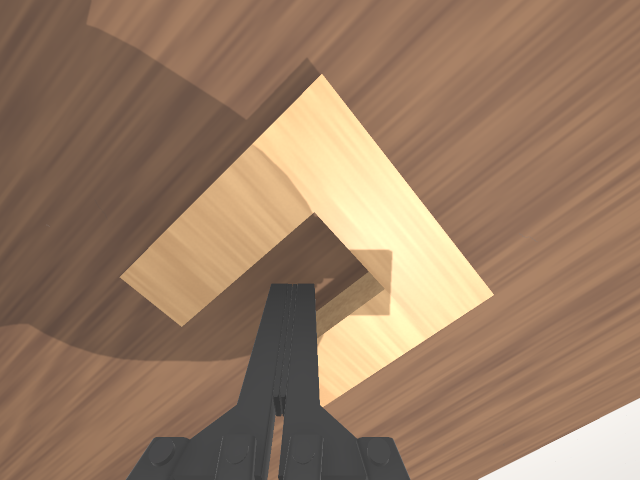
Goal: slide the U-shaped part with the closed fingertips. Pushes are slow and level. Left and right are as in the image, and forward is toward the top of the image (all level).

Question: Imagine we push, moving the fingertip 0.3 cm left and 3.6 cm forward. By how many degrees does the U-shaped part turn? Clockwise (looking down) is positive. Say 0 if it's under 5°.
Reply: 17

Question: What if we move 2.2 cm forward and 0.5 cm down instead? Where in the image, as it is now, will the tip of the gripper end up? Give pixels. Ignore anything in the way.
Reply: [292, 234]
